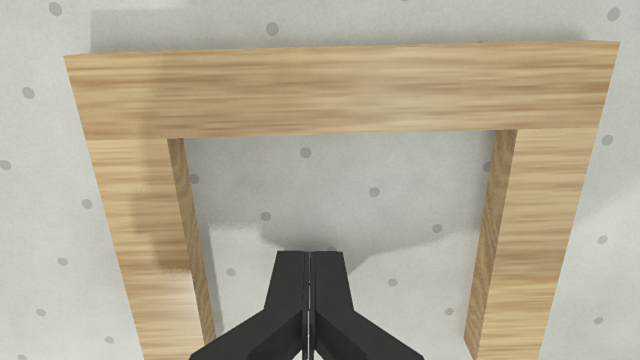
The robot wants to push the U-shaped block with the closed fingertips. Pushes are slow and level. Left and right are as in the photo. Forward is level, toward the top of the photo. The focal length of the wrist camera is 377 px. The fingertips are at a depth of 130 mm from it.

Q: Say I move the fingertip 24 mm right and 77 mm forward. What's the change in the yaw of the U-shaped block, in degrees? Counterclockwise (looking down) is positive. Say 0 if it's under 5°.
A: 0

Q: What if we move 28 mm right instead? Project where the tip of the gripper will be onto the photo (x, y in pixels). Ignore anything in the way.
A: [389, 271]

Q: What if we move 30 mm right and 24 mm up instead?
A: [414, 320]

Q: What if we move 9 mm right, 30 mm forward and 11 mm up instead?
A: [339, 208]
